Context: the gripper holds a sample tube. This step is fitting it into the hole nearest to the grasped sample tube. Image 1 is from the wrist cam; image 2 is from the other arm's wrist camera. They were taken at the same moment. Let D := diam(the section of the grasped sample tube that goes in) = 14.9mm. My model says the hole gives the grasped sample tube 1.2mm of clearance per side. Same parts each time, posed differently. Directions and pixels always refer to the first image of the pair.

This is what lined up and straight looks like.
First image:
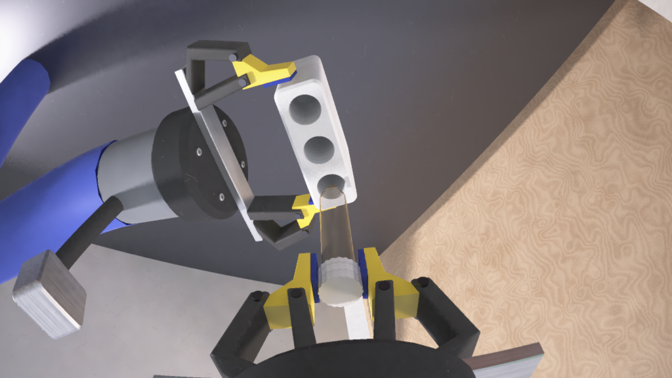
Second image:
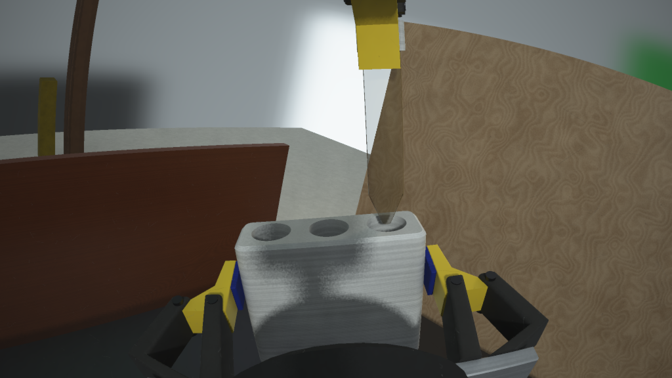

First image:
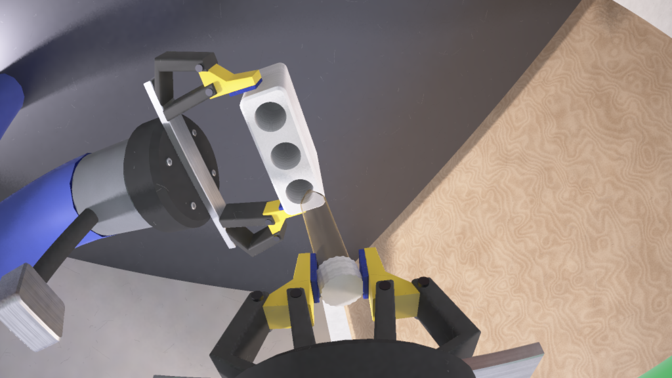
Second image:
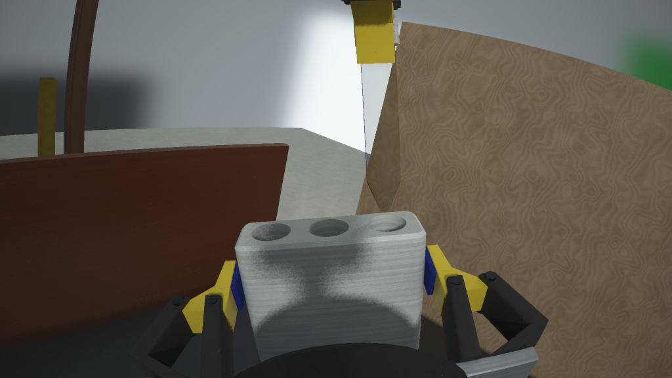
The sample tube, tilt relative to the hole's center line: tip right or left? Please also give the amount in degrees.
Left, 6°

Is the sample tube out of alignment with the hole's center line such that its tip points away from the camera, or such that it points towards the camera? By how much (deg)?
Away, 1°

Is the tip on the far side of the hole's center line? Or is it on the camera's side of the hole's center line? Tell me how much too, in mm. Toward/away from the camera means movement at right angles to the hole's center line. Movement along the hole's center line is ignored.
Camera's side, 1 mm
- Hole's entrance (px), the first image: (300, 191)
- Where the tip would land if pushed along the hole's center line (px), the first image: (309, 189)
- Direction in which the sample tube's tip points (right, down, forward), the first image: [-0.22, -0.48, 0.85]
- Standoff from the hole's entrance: 3 mm

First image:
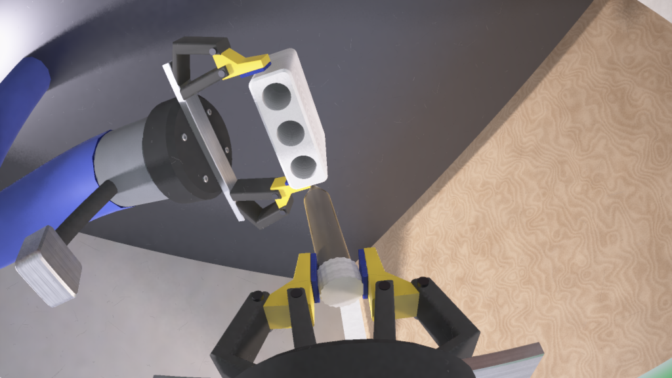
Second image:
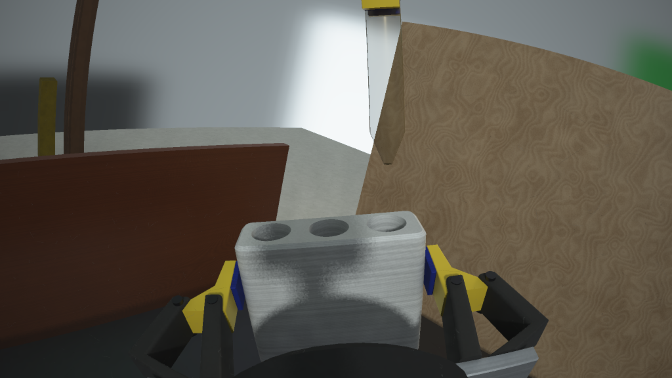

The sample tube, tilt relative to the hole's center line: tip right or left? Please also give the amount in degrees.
Left, 8°

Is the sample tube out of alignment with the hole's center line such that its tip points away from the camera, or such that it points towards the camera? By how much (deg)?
Away, 1°
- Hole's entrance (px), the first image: (303, 167)
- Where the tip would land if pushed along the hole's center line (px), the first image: (313, 167)
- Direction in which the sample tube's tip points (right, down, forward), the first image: [-0.19, -0.52, 0.83]
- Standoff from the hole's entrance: 25 mm

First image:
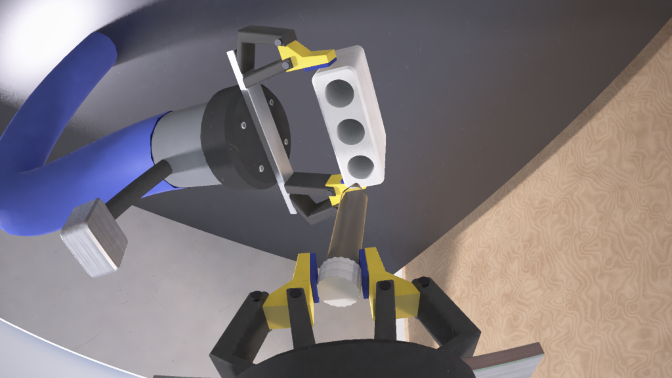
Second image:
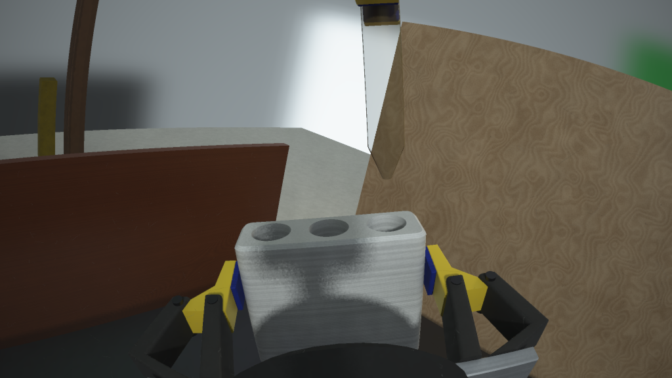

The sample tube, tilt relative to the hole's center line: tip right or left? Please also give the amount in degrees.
0°

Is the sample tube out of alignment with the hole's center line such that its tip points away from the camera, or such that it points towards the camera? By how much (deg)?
0°

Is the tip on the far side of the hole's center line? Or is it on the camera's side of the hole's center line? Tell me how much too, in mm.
Far side, 1 mm
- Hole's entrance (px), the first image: (360, 167)
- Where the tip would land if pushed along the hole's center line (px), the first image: (359, 168)
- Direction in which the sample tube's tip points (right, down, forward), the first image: [0.13, -0.53, 0.84]
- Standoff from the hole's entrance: 21 mm

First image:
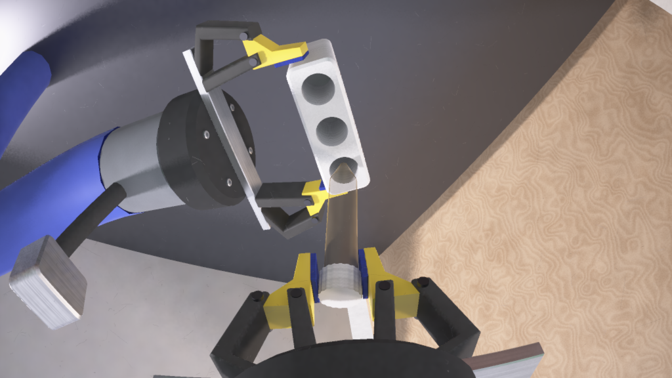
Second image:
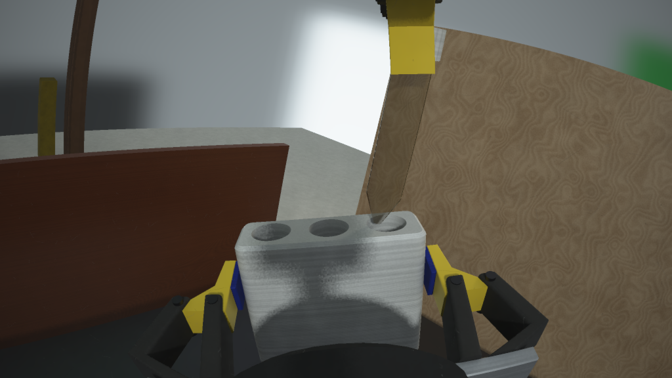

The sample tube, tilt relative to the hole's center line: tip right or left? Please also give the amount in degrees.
Right, 7°

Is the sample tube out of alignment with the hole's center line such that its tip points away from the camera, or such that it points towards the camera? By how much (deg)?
Towards, 13°

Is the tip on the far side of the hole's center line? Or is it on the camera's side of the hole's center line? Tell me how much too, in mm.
Camera's side, 4 mm
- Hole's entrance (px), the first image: (344, 170)
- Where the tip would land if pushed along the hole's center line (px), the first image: (343, 164)
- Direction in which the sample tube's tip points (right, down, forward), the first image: [0.03, -0.71, 0.70]
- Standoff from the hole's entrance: 1 mm

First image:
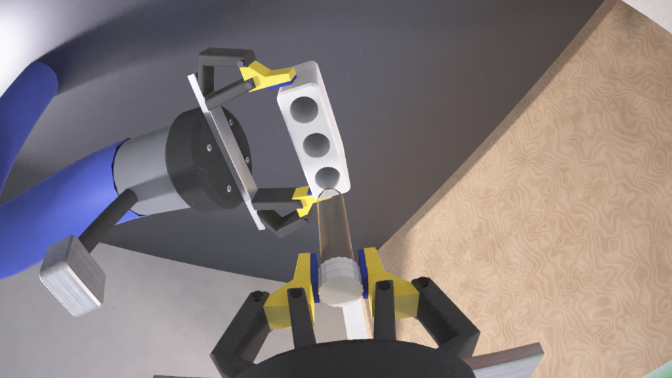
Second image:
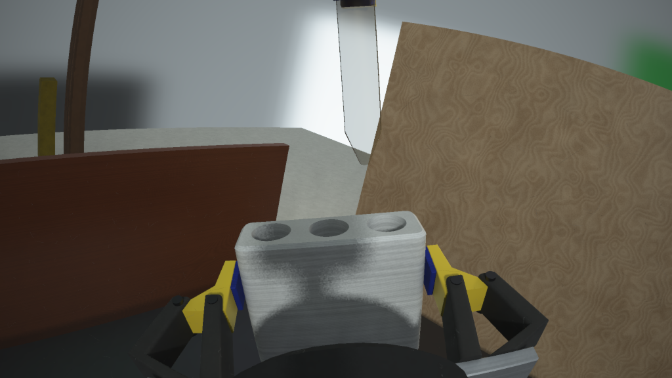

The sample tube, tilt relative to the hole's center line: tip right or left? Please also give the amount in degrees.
Left, 1°

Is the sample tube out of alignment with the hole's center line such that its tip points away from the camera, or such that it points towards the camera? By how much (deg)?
0°

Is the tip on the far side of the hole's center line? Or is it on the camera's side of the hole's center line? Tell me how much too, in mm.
Camera's side, 8 mm
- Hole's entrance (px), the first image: (327, 178)
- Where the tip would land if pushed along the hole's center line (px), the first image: (327, 167)
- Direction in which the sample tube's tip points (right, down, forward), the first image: [-0.07, -0.51, 0.86]
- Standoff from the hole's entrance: 27 mm
